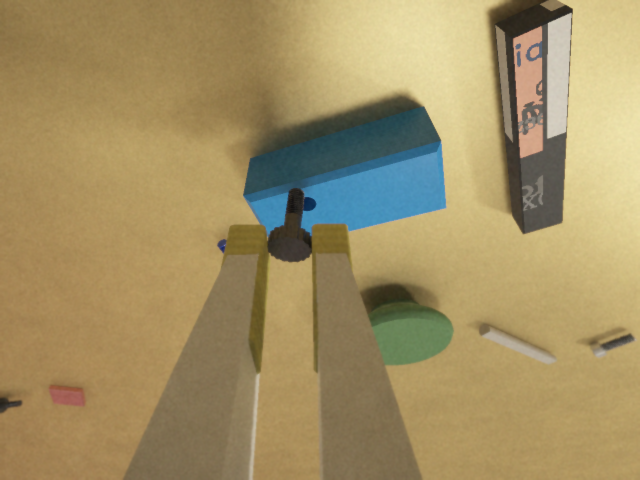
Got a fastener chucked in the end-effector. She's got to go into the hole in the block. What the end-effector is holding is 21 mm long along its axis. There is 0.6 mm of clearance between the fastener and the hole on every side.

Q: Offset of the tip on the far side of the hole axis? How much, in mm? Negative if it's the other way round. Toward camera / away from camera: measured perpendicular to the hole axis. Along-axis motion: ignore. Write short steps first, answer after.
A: Tip at [296, 193], hole at [307, 204]
Gap along the axis ≈ 7.2 mm
Pushed straight in, it lands at [297, 178]
Its miss has a component of 25.4 px to the near side
Scale that way ≈ 2.47 px/mm
Offset = 25.4 / 2.47 = 10.3 mm
Answer: -10.3

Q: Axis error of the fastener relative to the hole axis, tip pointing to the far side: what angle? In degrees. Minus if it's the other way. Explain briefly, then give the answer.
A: If it were straight, the fastener would be seen about 38° from end-on
It's seen about 47° from end-on
Its tail end leans 47 - 38 = 9° to the far side, so its tip points to the near side
Answer: -9

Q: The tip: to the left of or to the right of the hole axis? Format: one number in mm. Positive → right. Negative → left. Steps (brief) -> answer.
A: Tip at [296, 193], hole at [307, 204]
Gap along the axis ≈ 7.2 mm
Pushed straight in, it lands at [297, 178]
Its miss has a component of 10.2 px left
Scale that way ≈ 3.12 px/mm
Offset = 10.2 / 3.12 = 3.3 mm
Answer: -3.3

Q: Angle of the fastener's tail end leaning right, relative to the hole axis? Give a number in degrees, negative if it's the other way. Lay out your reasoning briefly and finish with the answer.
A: Tip at [296, 193]
20 mm back along its center line: [289, 248]
If it were straight, that would be at [295, 241]
The difference has a component of 6.0 px left
At about 3.83 px/mm, that's 6.0 / 3.83 = 1.6 mm
Its tail end leans asin(1.6 / 20) = 5° that way, so its tip points right
Answer: -5

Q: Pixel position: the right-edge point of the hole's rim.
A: [316, 204]

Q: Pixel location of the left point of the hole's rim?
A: [297, 204]

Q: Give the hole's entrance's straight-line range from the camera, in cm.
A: 12.0 cm

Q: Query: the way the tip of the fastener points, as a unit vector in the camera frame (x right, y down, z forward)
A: [0.06, -0.81, 0.58]

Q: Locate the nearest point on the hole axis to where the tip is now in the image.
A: [307, 219]
